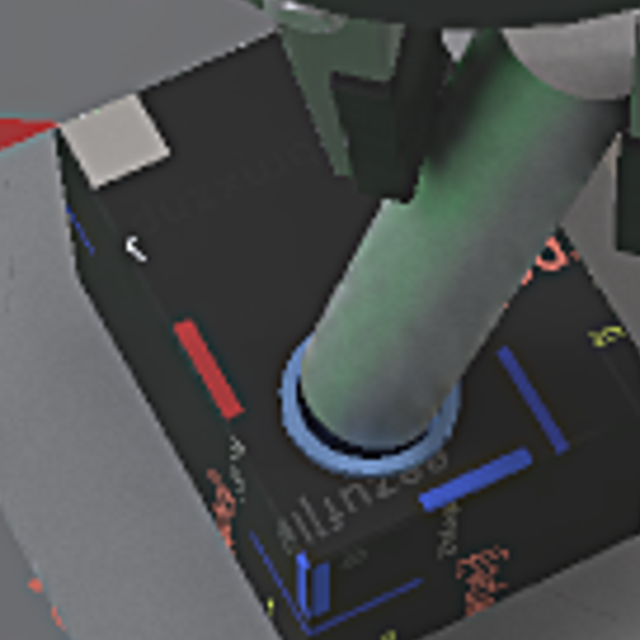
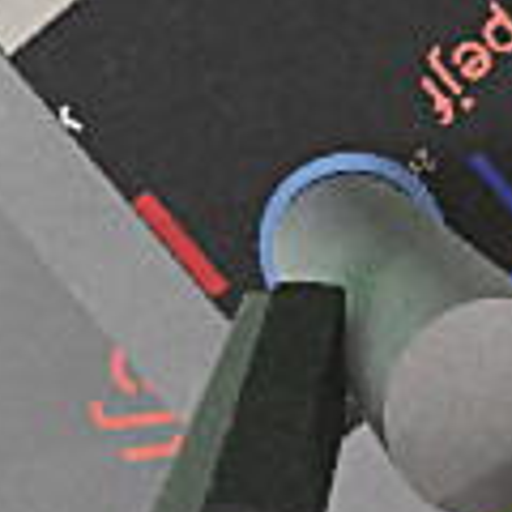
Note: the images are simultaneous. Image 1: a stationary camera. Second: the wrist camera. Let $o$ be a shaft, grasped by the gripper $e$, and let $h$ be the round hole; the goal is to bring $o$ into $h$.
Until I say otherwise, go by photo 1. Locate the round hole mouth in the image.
(370,393)
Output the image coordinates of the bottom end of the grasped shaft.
(370,382)
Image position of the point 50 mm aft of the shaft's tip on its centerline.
(508,148)
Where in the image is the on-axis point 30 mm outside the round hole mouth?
(371,248)
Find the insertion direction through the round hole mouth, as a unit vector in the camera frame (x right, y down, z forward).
[0.01, 0.35, 0.94]
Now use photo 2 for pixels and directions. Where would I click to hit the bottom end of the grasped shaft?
(349,249)
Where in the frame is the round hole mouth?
(352,246)
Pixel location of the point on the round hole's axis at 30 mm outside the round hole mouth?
(314,305)
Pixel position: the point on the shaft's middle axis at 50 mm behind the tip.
(438,347)
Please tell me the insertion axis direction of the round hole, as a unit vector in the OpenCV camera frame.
[0.03, -0.04, 1.00]
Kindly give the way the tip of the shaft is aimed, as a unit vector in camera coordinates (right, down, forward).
[-0.24, -0.02, 0.97]
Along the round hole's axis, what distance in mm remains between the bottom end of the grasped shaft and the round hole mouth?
2.4 mm
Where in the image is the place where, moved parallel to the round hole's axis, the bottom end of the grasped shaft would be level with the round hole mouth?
(352,245)
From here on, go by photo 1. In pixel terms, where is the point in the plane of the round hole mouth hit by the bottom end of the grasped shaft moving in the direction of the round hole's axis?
(370,392)
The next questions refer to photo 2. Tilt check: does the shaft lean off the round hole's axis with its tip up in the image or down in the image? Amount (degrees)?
Down, 1°
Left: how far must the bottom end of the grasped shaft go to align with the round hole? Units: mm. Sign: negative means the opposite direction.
0.0
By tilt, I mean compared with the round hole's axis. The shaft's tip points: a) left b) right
a
